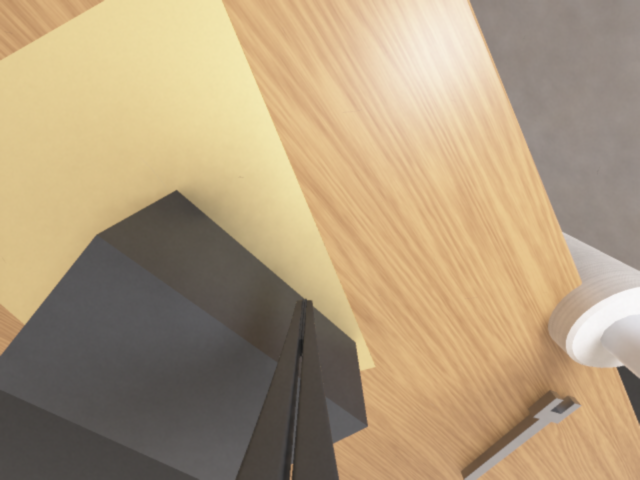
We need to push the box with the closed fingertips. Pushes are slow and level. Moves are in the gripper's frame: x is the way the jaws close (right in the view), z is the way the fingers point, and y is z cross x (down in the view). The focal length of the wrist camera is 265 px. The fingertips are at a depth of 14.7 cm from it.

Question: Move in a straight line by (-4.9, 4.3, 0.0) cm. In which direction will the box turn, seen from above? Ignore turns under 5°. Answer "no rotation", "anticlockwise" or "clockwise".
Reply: no rotation
